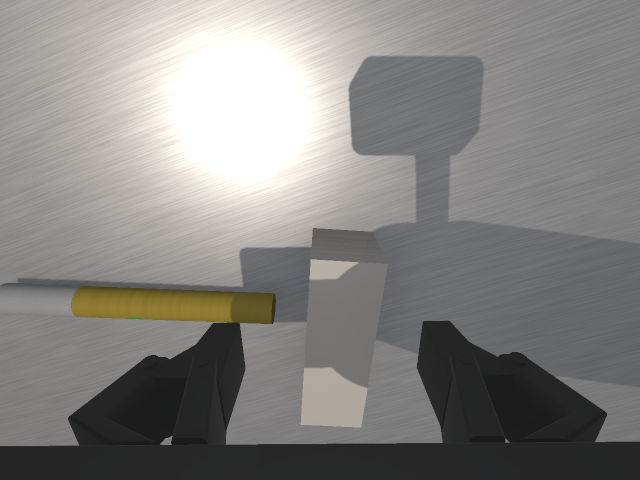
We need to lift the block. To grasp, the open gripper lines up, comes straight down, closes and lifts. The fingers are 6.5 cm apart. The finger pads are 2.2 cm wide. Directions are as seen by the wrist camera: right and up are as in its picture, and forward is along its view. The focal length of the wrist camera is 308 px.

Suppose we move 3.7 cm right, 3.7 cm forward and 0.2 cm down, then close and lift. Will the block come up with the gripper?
No

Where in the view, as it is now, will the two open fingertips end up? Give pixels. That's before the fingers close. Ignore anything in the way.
(337, 324) and (471, 323)
